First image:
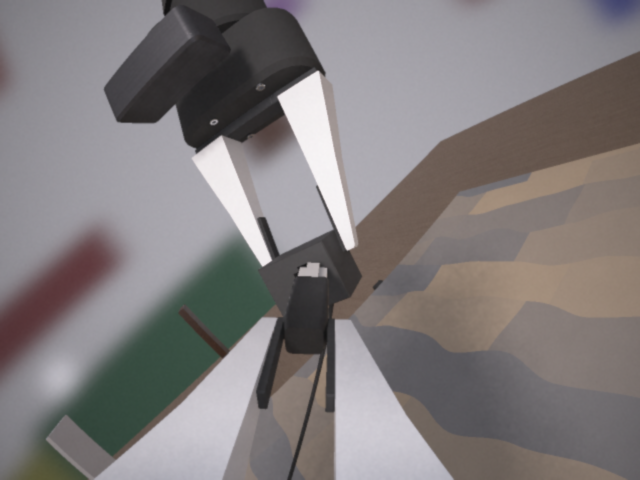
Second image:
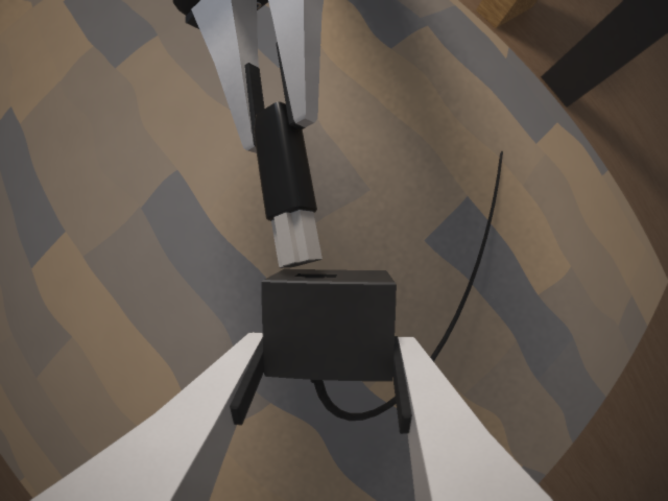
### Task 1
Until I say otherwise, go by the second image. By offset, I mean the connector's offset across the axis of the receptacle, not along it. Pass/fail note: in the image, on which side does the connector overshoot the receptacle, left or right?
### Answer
Left

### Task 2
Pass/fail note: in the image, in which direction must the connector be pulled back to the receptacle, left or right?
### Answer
Right

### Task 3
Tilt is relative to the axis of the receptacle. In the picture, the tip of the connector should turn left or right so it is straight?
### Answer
left

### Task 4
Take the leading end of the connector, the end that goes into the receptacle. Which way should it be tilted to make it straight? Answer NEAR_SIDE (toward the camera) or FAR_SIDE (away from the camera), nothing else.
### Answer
FAR_SIDE
